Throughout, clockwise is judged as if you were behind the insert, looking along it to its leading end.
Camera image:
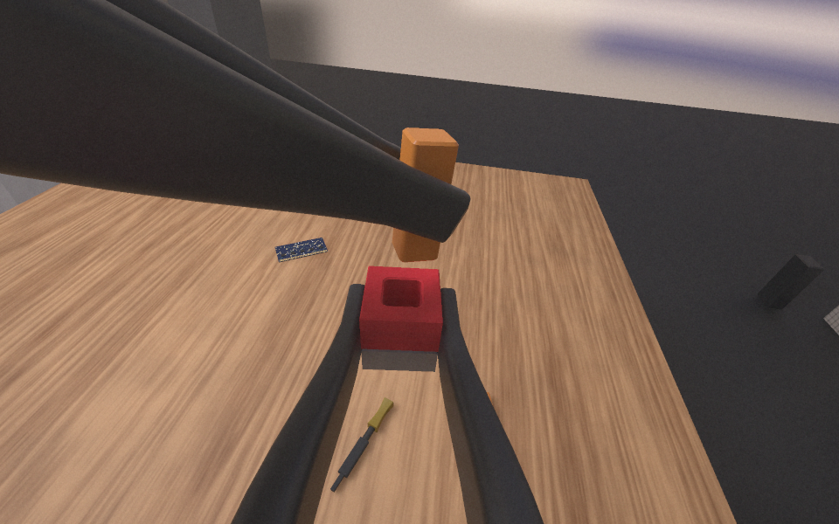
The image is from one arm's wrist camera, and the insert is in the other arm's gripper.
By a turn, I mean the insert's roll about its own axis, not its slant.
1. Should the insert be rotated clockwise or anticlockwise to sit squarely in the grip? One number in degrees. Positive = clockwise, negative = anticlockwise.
-7
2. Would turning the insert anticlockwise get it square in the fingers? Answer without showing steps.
Yes
